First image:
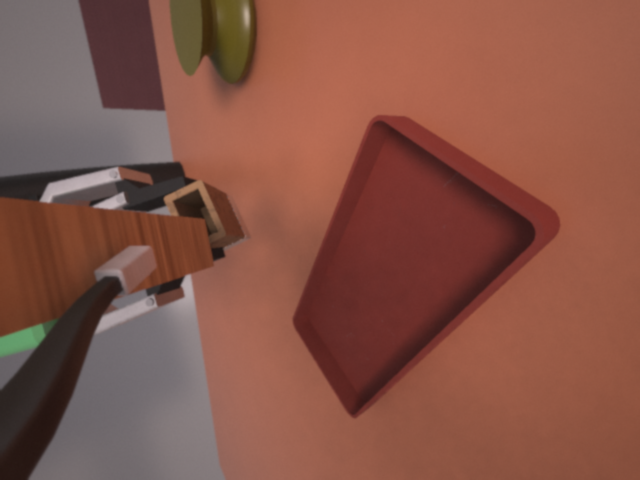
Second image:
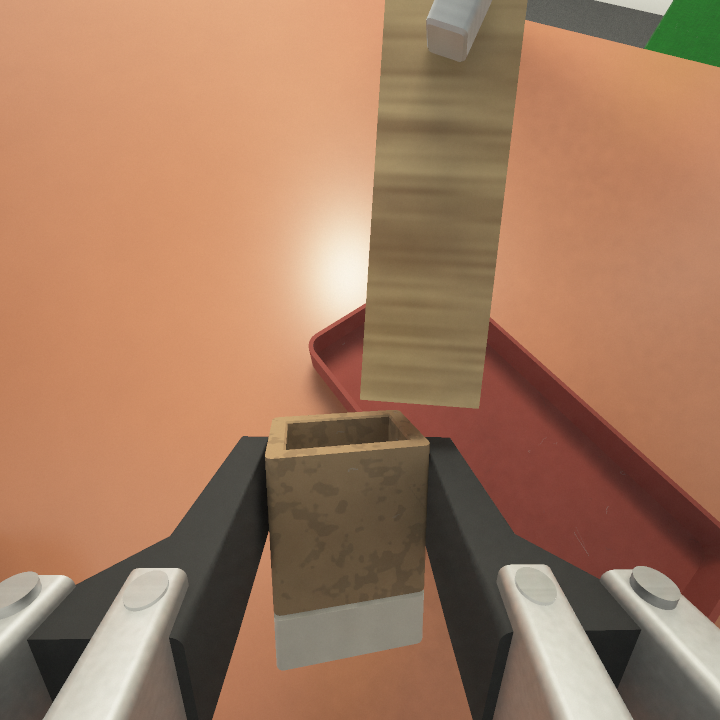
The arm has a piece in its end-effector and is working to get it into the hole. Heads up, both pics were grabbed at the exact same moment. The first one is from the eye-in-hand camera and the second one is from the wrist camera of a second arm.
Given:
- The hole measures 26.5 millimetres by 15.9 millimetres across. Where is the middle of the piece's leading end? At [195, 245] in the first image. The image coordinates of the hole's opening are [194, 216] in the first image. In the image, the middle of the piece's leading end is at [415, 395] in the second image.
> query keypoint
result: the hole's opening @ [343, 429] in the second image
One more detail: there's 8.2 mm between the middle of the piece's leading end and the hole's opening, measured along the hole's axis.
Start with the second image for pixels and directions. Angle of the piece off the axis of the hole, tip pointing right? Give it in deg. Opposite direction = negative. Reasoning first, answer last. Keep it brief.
Tip at [415, 395]
50 mm back along its center line: [435, 165]
If it were straight, that would be at [422, 162]
The difference has a component of 14.7 px right
At about 4.83 px/mm, that's 14.7 / 4.83 = 3.0 mm
Its rear end leans asin(3.0 / 50) = 3° that way, so its tip points left
Answer: -3

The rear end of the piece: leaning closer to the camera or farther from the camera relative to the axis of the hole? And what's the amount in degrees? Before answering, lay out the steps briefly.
If it were straight, the piece would be seen about 74° from end-on
It's seen about 76° from end-on
Its rear end leans 76 - 74 = 2° farther from the camera, so its tip points closer to the camera
Answer: 2° farther

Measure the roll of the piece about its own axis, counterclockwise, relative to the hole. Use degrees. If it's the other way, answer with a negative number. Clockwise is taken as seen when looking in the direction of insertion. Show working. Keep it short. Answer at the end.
Across its tip, its midline runs from [361, 391] to [469, 399]
Matched to the hole, that would run from [362, 394] to [464, 396]
So it's rolled about 15° clockwise
Answer: -15

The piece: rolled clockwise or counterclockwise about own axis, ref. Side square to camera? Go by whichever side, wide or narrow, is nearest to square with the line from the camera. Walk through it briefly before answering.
Across its tip, its midline runs from [361, 391] to [469, 399]
Square to the camera, that would run from [362, 389] to [471, 401]
So it's rolled about 7° counterclockwise
Answer: Counterclockwise

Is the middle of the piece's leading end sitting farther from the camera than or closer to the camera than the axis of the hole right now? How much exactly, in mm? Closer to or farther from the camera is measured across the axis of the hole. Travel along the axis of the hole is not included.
1.5 mm farther

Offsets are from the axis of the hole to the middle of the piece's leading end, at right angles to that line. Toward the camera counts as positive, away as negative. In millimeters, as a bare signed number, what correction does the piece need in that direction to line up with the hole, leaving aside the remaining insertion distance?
1.5

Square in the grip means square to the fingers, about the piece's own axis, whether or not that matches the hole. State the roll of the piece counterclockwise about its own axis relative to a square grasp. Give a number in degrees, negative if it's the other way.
10

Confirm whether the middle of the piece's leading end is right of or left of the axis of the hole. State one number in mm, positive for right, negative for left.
16.7

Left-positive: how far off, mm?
-16.7 mm
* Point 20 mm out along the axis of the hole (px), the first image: [175, 211]
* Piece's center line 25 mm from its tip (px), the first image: [171, 248]
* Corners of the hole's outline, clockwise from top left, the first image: [172, 200], [197, 188], [217, 231], [191, 244]
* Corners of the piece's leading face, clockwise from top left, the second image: [363, 384], [462, 392], [478, 408], [359, 399]
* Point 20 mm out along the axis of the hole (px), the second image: [343, 345]
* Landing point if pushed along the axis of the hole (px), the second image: [414, 428]
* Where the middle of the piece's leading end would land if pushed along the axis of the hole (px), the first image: [202, 245]
